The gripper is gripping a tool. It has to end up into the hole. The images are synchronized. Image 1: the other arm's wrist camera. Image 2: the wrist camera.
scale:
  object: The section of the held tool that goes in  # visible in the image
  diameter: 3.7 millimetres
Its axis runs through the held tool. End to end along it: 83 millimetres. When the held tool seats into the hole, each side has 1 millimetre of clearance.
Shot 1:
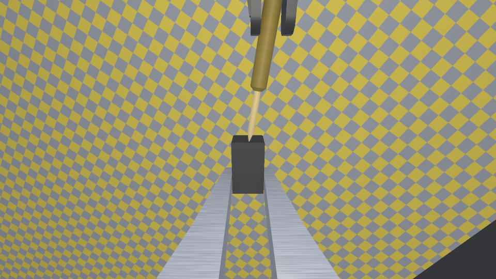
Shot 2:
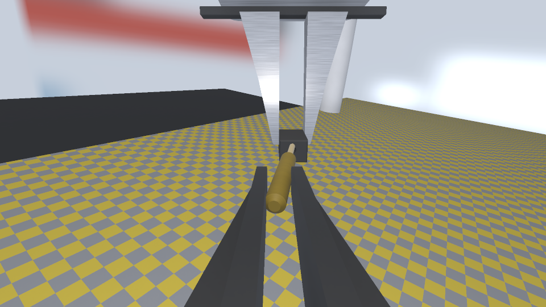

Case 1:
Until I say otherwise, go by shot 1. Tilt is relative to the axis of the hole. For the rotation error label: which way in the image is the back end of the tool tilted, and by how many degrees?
Right, 9°
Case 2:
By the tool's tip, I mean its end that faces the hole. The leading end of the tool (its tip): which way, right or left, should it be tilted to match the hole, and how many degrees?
Right, 9°
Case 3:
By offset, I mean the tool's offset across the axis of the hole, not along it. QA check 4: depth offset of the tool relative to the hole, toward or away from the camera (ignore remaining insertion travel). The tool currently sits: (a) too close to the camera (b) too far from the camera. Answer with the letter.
a
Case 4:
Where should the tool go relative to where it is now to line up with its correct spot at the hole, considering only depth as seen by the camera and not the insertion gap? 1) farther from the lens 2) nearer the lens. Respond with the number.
1
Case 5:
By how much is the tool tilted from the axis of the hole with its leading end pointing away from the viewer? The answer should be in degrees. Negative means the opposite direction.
0
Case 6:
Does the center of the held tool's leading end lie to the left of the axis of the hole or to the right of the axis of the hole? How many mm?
0 mm
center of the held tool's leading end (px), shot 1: (249, 141)
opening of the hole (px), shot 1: (249, 139)
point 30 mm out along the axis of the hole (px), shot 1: (249, 88)
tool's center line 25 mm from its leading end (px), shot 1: (256, 98)
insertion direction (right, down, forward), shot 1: [0.00, 0.95, 0.32]
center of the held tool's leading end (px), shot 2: (292, 143)
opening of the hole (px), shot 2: (292, 149)
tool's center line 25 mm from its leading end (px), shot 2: (289, 155)
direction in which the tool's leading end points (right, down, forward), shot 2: [0.16, -0.32, 0.93]
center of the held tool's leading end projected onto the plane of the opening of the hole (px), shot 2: (292, 143)
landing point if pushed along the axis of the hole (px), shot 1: (249, 141)
